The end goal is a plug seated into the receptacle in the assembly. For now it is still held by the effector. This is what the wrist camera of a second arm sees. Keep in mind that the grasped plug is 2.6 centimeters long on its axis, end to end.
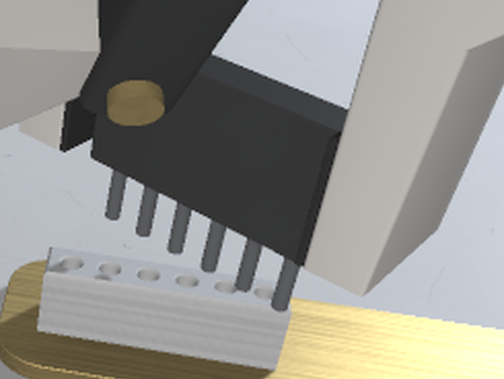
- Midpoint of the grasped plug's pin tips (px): x=191, y=259
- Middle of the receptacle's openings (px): x=166, y=277
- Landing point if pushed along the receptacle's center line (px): x=185, y=286
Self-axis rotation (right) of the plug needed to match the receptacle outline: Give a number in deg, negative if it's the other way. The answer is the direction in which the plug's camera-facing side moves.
33.2
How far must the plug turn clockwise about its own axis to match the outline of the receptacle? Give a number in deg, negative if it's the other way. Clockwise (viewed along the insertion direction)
-33.2
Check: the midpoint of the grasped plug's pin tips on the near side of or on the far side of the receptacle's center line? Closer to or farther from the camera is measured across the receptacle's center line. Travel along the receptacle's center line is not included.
Near side
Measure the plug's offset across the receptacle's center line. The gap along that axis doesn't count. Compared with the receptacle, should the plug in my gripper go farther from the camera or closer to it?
It should go farther from the camera.
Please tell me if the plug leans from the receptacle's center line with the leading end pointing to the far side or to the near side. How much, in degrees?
1.2° to the far side
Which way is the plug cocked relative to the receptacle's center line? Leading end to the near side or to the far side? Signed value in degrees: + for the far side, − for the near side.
1.2
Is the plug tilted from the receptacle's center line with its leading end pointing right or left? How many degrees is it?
0.8° left
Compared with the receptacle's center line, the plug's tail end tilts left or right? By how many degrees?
0.8° right
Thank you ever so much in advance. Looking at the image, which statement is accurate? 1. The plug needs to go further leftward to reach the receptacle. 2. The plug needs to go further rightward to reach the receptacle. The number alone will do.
1
